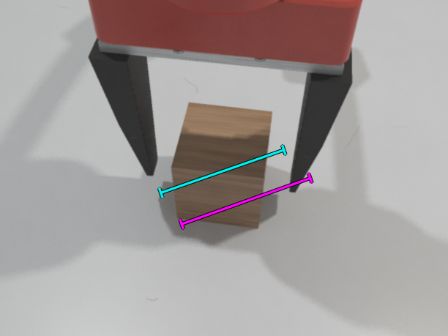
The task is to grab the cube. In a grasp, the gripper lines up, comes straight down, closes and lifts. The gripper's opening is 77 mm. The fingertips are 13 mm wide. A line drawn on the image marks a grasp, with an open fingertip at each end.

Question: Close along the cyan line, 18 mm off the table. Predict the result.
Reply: It's held firmly, and lifts cleanly.
